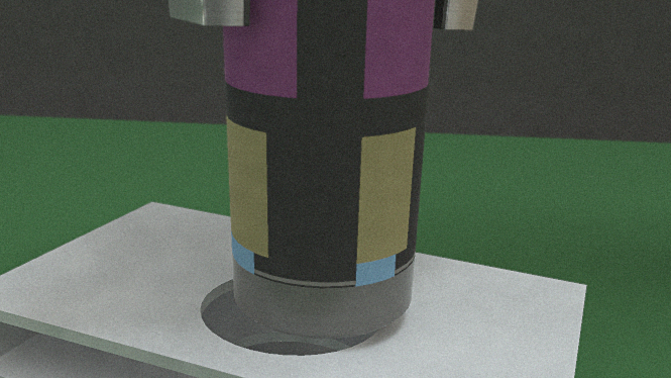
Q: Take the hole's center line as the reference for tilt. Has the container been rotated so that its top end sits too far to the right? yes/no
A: no

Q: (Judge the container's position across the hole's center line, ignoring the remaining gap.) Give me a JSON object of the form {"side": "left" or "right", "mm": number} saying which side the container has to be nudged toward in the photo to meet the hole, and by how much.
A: {"side": "left", "mm": 9}

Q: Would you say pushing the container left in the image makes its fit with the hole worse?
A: No
